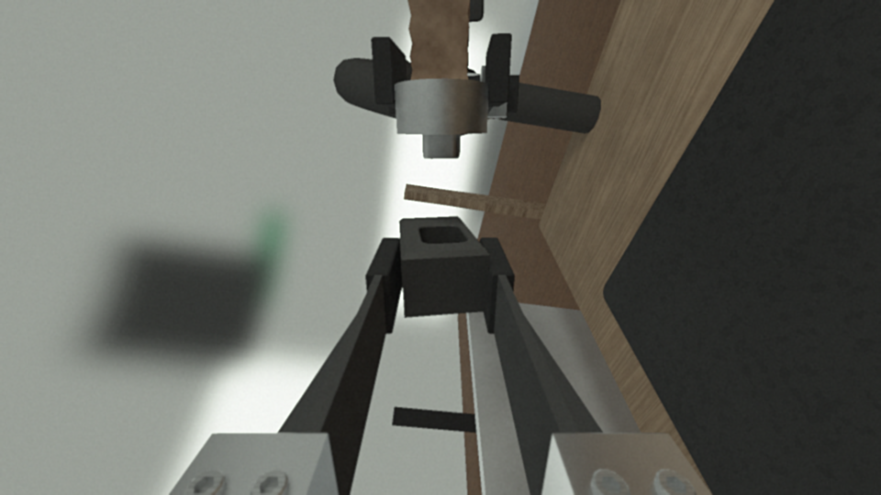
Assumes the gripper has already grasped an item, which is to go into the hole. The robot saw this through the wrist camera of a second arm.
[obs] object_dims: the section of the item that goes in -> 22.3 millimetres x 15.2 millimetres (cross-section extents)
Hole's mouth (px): (441, 233)
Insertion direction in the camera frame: [0.01, 0.95, 0.31]
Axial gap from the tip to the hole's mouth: 27.1 mm
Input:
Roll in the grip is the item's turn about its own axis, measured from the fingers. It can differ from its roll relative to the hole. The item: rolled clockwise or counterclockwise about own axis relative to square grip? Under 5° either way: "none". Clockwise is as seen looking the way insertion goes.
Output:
none
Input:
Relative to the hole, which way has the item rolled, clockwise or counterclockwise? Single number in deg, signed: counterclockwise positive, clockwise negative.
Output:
-12
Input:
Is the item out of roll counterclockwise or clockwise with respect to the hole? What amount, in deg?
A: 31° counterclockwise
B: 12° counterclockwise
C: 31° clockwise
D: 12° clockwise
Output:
D
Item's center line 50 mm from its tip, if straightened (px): (441, 21)
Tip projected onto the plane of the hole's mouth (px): (442, 218)
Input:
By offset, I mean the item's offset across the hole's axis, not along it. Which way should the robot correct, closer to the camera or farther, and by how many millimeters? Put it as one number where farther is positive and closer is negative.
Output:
-24.1 mm
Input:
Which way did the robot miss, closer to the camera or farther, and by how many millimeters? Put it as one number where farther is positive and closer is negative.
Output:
+24.1 mm
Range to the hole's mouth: 12.7 cm
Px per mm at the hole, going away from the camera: 0.7
